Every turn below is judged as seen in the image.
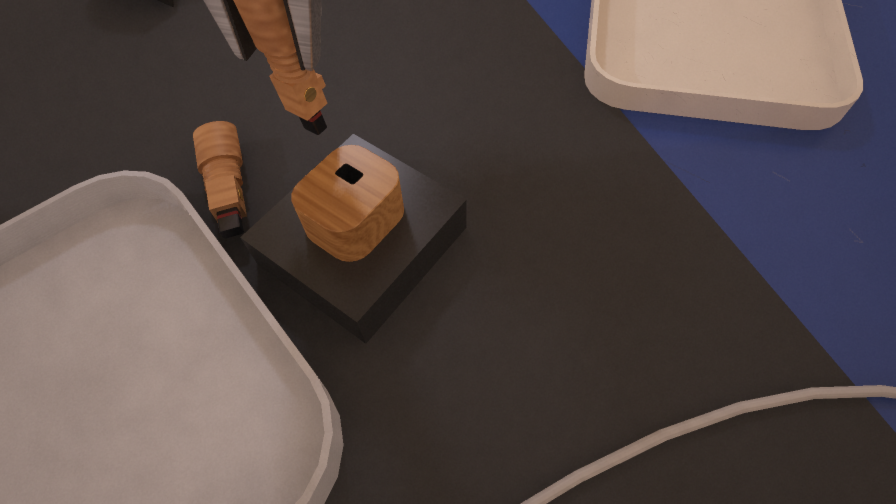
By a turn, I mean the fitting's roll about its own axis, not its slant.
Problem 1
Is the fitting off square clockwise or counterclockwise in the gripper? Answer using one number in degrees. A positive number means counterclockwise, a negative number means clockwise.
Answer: -22.3
